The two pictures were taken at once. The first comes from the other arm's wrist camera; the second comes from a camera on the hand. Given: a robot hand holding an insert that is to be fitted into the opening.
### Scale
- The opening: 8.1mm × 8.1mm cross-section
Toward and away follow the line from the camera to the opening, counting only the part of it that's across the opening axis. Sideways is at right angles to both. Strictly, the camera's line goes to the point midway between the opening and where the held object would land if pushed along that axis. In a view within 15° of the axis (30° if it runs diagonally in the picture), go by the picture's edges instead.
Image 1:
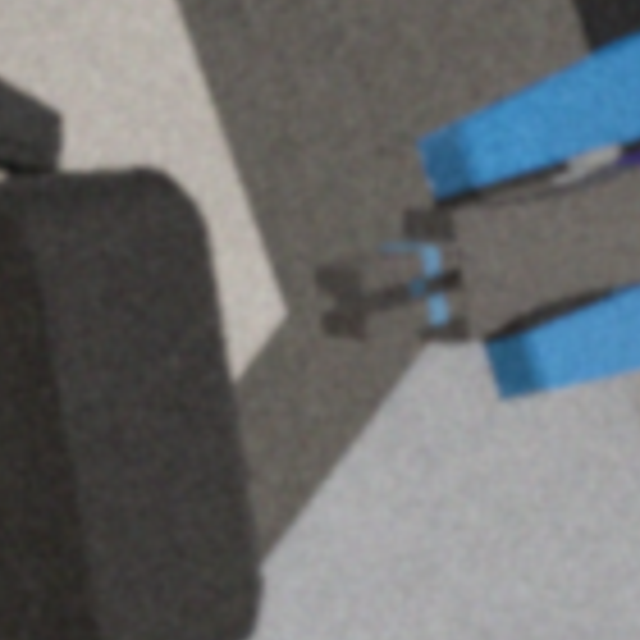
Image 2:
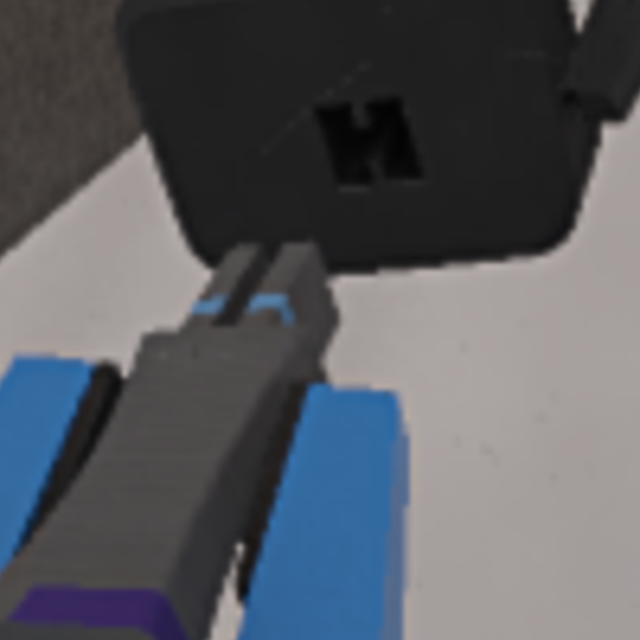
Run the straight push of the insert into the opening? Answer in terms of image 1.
Yes. It's lined up and straight, so slide it straight in.
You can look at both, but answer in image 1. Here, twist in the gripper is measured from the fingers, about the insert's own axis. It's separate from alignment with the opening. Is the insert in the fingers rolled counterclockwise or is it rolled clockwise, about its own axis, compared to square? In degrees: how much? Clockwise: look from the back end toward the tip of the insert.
Counterclockwise, 12 degrees
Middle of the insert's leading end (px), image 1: (339, 303)
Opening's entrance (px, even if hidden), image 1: (131, 359)
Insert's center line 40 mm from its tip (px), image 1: (638, 220)
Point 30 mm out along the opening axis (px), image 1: (397, 287)
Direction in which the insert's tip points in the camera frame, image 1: [-0.85, 0.22, -0.48]
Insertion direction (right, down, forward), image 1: [-0.85, 0.21, -0.48]
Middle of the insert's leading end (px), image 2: (287, 282)
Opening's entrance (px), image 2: (368, 144)
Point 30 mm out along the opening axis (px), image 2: (257, 332)
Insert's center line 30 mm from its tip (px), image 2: (143, 537)
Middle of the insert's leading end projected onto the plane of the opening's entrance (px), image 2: (368, 144)
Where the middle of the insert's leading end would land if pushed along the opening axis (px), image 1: (131, 359)
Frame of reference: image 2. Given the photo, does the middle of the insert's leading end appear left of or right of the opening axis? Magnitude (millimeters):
0 mm
